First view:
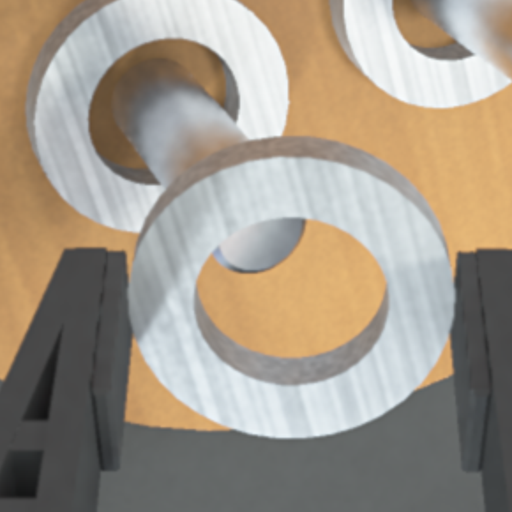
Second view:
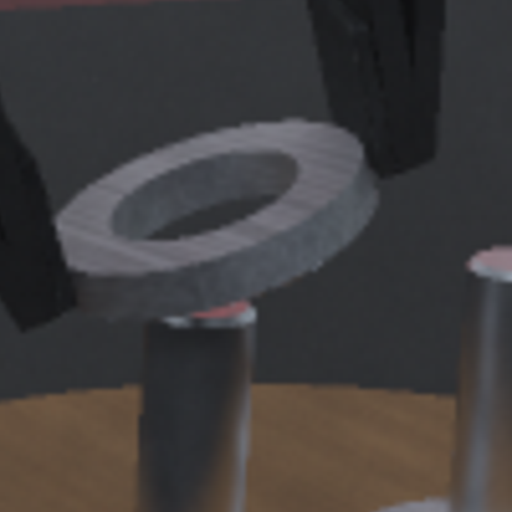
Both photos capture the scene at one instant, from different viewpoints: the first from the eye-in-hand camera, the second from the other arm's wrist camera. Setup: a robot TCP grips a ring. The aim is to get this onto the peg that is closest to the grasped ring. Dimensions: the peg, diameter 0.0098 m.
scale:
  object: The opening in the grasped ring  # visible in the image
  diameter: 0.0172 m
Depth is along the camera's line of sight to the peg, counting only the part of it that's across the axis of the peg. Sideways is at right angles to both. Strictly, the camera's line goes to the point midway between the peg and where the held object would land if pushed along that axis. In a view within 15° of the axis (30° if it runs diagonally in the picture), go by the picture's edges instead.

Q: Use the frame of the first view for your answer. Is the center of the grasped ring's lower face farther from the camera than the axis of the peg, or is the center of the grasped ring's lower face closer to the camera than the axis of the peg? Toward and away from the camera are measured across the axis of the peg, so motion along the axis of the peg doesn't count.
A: farther
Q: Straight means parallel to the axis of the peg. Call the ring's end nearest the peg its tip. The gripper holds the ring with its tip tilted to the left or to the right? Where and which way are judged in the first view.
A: The tip is tilted to the right.
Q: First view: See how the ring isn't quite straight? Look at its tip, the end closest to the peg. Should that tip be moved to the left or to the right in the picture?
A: Left
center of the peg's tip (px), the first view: (260, 230)
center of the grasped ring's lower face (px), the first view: (291, 277)
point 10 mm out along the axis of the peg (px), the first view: (300, 279)
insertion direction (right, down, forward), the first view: [-0.36, -0.39, 0.85]
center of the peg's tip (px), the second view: (201, 303)
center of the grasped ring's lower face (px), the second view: (219, 241)
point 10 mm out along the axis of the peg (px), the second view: (208, 193)
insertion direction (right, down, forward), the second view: [-0.07, 0.97, 0.23]
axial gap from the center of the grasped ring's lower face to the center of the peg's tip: 6 mm
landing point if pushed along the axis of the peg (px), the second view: (215, 309)
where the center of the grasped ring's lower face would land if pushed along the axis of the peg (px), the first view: (267, 247)
